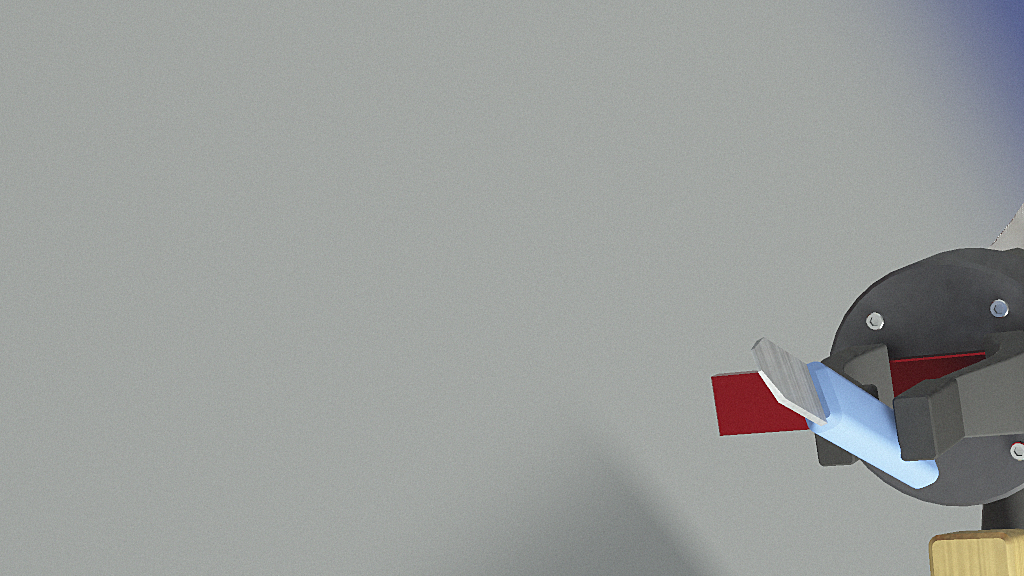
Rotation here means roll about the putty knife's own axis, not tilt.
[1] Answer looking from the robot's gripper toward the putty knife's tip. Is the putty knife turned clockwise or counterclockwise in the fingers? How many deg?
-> clockwise, 20°
